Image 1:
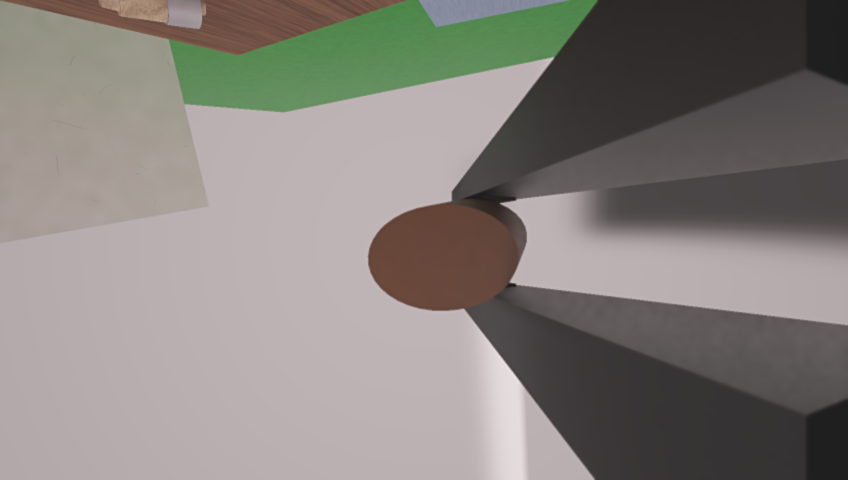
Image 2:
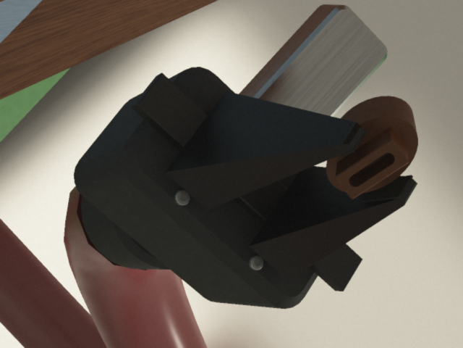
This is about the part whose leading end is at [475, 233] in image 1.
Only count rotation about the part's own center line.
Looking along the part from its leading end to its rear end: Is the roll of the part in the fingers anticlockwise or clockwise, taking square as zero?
Clockwise
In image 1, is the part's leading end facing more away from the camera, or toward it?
Away
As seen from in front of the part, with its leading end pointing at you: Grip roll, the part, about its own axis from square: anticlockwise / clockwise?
Clockwise
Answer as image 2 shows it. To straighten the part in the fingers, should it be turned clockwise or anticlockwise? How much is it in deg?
Anticlockwise, 6°
